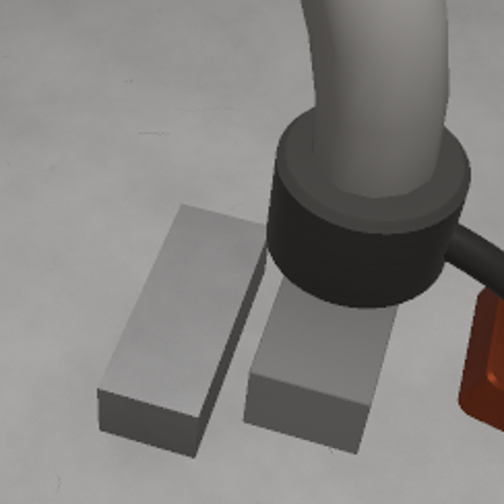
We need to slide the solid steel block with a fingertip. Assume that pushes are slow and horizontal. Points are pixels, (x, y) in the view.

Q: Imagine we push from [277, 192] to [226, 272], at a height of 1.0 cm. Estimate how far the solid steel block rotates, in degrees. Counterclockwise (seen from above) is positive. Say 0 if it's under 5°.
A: 0
